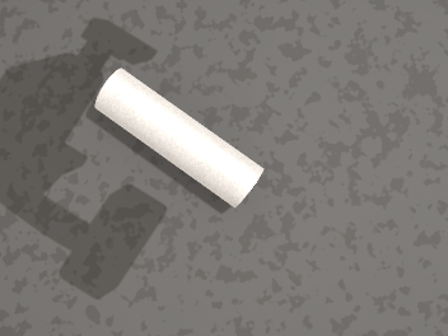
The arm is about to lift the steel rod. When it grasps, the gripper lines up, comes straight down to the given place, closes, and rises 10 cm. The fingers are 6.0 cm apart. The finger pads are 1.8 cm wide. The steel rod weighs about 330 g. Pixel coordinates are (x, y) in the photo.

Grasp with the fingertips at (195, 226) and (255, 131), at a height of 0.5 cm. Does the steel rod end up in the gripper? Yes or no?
Yes
